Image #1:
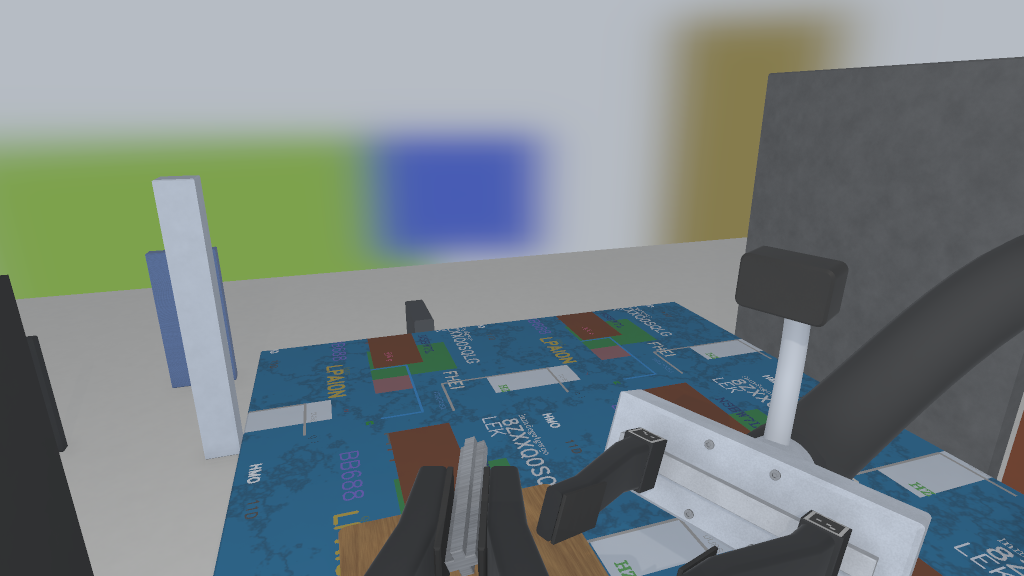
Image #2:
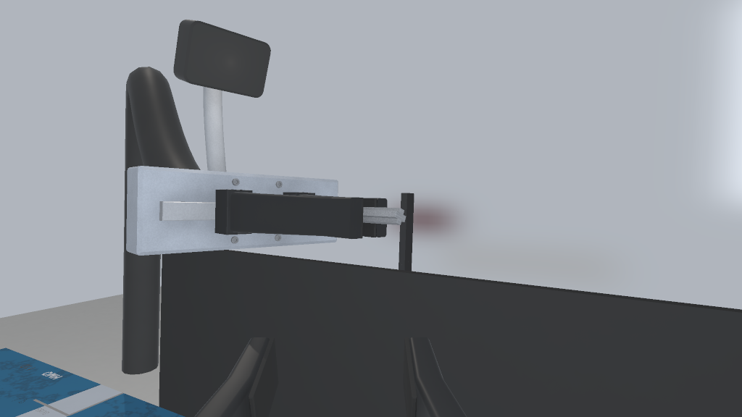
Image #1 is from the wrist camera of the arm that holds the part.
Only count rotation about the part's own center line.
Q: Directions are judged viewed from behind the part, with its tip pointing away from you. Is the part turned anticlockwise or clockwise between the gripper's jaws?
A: anticlockwise
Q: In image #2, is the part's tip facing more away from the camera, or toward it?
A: toward
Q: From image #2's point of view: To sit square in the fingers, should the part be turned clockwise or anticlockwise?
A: anticlockwise
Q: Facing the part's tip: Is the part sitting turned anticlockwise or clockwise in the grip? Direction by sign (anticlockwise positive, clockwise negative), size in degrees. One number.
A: -20
